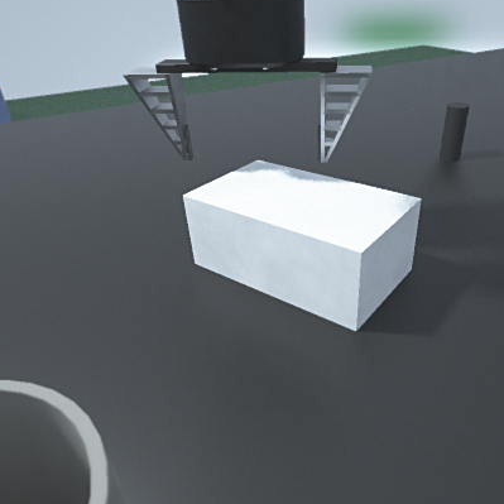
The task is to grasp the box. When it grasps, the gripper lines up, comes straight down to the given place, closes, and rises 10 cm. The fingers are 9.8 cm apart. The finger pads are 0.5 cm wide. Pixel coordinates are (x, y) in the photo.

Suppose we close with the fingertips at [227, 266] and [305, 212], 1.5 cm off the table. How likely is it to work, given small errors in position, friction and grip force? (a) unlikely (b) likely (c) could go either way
b
